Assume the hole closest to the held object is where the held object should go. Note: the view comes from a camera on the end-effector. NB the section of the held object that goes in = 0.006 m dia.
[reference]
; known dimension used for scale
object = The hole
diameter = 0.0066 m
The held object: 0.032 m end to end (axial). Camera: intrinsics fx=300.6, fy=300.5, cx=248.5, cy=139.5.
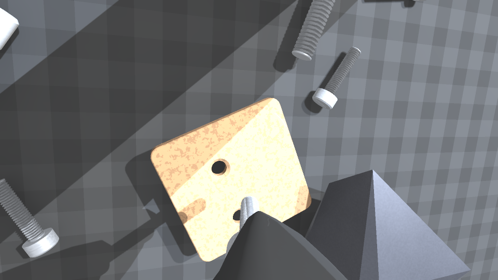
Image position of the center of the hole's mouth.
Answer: (219, 169)
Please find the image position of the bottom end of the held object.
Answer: (249, 203)
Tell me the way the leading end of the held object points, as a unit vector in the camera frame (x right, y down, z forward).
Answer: [0.00, -0.22, 0.98]
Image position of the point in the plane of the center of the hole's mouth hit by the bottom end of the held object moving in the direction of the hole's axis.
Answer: (225, 174)
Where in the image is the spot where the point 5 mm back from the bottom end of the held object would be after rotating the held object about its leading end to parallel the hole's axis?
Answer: (254, 210)
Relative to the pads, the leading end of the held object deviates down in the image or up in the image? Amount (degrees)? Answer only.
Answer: 0°
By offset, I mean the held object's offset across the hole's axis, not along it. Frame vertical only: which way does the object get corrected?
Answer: Toward the top
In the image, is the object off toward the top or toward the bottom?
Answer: Bottom
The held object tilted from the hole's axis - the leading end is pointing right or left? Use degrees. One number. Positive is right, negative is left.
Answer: 18
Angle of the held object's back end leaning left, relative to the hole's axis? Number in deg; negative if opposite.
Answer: 18
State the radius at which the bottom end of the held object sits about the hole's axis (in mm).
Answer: 4 mm
